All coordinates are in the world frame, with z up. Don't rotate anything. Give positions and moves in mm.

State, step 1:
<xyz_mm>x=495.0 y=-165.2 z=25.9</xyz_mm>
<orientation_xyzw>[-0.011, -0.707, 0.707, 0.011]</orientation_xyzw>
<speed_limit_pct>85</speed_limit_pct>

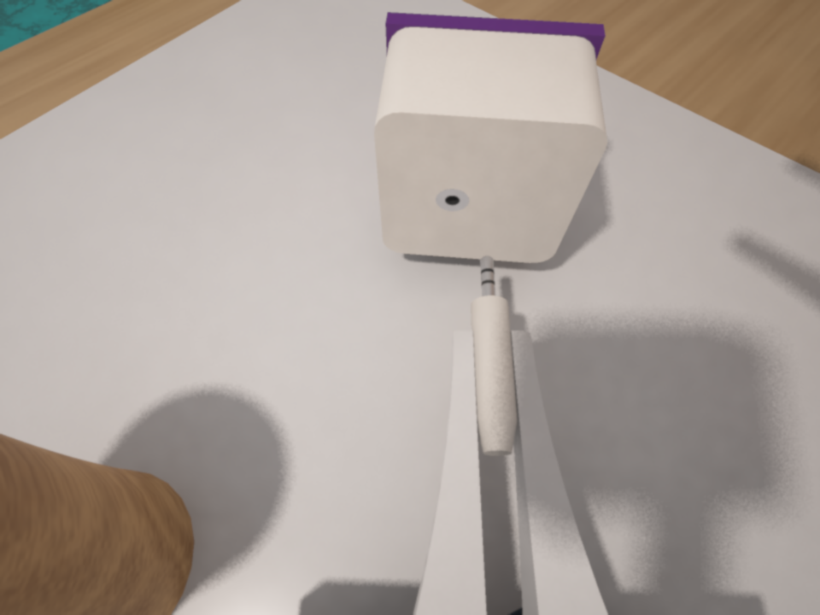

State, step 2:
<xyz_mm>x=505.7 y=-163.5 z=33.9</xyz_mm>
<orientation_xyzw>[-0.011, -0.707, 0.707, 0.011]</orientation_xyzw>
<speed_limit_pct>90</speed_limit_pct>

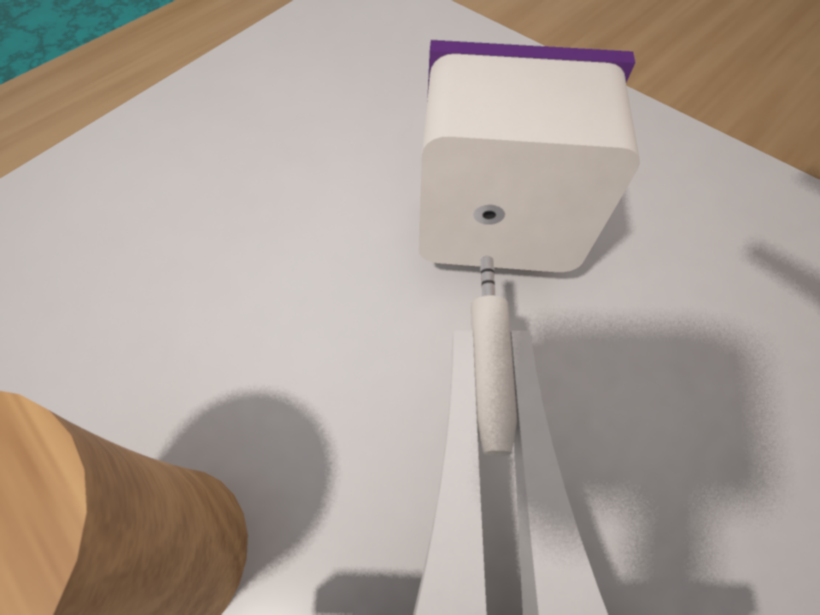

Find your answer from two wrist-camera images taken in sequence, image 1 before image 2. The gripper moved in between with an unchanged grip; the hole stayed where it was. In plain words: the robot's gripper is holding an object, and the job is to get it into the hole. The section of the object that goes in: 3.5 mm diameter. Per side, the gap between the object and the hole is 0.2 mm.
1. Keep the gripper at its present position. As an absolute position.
x=505.7 y=-163.5 z=33.9
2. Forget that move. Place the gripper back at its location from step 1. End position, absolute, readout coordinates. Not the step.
x=495.0 y=-165.2 z=25.9
